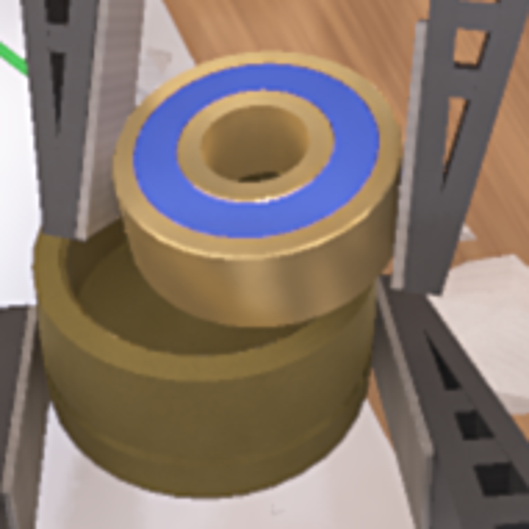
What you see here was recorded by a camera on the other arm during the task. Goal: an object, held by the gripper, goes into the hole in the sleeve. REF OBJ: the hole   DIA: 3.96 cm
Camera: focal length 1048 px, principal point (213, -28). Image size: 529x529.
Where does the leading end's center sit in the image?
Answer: (265, 210)
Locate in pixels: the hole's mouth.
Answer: (204, 241)
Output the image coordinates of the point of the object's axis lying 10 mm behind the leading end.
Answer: (257, 158)
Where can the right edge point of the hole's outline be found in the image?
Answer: (343, 239)
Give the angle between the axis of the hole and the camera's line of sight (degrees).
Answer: 48 degrees
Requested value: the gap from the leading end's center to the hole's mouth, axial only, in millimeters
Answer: 5.2 mm
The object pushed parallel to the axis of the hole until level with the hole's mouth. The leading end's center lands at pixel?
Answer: (265, 238)
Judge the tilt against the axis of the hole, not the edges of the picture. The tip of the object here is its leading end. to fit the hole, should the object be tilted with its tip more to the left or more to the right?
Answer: left
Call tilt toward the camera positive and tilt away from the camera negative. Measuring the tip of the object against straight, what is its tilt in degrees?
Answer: -7°
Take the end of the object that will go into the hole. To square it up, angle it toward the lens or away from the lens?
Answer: Toward the lens
